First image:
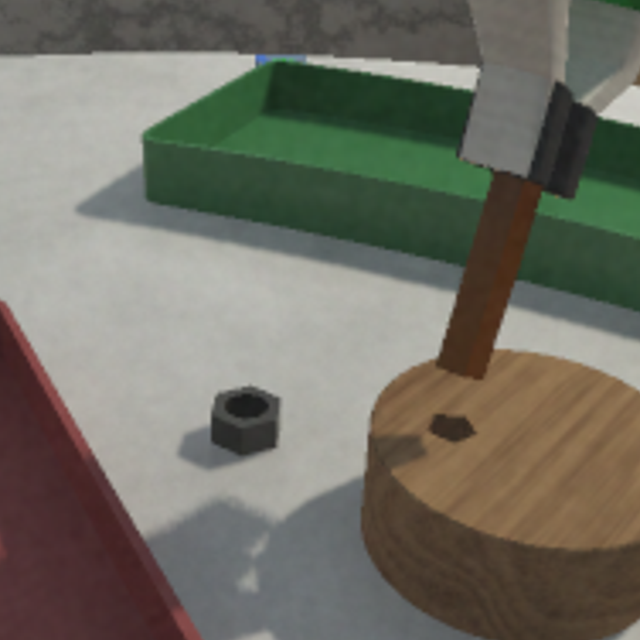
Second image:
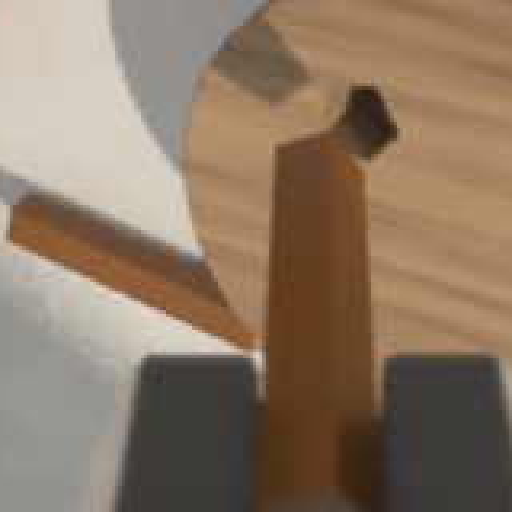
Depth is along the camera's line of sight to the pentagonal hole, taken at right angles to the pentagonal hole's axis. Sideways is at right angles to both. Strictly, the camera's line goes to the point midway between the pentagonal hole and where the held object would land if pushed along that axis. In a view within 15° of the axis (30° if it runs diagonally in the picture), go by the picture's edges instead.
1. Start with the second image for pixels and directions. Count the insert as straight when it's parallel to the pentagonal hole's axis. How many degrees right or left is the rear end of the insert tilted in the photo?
20° right.

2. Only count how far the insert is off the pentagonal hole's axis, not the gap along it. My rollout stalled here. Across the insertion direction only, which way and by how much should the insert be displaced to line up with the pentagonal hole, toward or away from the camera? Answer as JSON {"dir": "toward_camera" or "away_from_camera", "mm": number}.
{"dir": "away_from_camera", "mm": 1}
